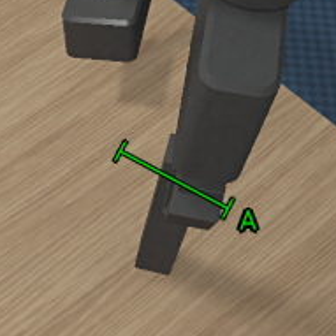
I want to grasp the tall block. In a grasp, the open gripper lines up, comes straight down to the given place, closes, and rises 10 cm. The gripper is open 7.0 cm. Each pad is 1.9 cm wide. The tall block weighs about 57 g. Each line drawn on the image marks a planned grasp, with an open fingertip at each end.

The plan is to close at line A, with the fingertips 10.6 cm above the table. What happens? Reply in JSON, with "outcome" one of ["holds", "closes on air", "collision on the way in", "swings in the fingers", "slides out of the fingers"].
{"outcome": "holds"}
